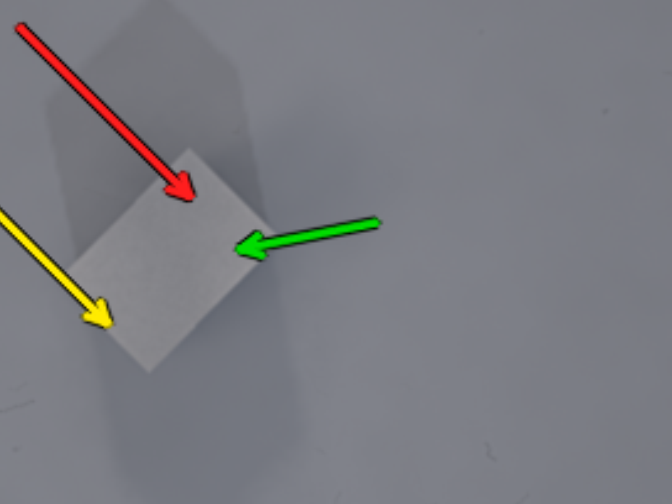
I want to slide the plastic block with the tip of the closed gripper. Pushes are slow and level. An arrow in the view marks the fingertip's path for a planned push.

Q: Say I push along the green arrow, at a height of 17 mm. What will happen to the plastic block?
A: It slides along with almost no turn.
